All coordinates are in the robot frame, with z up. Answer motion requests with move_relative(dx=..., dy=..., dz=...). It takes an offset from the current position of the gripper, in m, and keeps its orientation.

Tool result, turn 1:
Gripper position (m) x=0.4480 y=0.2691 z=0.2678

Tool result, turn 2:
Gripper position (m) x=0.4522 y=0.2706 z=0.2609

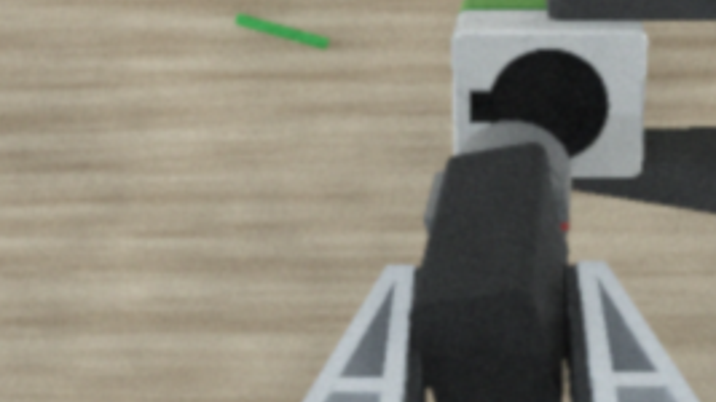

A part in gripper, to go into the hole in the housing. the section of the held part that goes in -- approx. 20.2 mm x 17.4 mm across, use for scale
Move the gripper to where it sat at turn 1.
move_relative(dx=-0.0042, dy=-0.0015, dz=0.0069)

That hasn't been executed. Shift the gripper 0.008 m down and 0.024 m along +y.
move_relative(dx=0.0000, dy=0.0240, dz=-0.0080)
